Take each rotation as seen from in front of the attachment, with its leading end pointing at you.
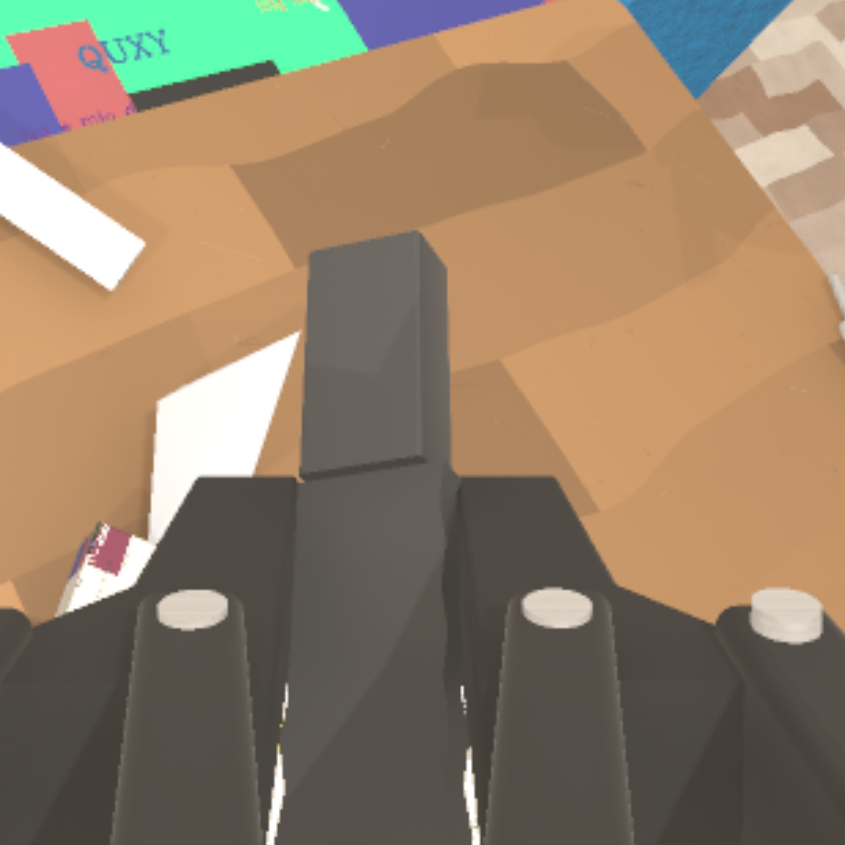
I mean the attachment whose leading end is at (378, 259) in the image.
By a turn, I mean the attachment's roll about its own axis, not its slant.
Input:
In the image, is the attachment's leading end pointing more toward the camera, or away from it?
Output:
Away

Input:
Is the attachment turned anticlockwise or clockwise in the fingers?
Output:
Clockwise

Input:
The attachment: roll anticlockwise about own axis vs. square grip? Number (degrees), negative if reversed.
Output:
-22
